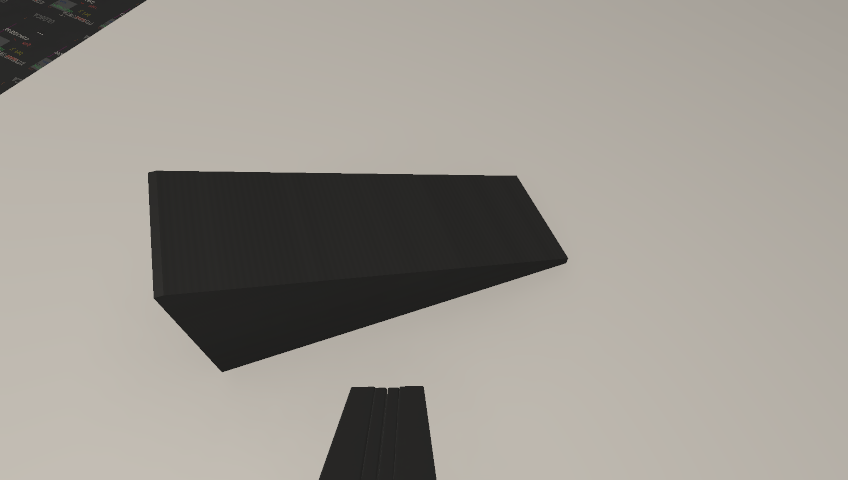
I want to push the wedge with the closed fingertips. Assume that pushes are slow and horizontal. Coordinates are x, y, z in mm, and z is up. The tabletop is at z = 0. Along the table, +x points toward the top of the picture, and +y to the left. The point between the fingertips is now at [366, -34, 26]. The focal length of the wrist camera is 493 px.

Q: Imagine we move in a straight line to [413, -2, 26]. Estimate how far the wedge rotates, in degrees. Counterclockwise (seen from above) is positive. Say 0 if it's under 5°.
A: -24

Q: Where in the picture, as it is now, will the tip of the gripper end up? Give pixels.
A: [277, 253]

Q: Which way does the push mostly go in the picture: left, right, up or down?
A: up

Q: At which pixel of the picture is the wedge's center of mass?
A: [333, 252]

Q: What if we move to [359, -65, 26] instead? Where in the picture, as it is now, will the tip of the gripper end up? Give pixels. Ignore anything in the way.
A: [540, 474]
